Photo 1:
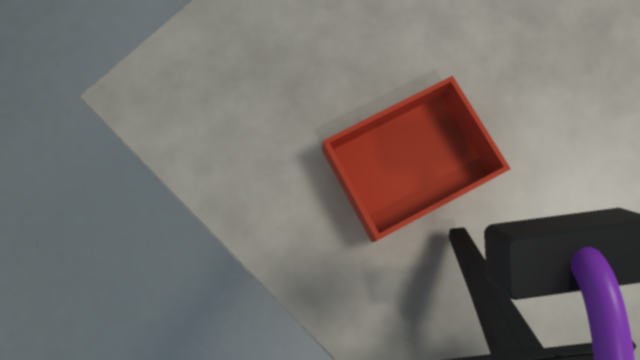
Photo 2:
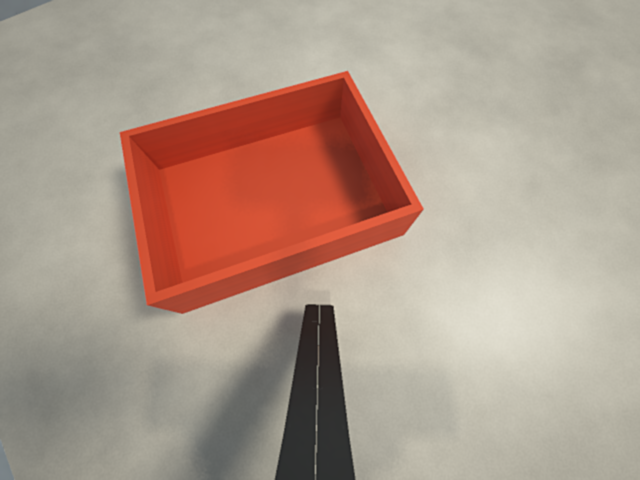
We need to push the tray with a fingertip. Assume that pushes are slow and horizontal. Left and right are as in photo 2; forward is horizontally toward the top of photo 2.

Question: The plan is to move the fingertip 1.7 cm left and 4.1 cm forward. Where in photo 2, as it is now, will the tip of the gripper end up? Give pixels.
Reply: [285, 226]

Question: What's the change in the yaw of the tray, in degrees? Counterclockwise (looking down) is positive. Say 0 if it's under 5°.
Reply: 0
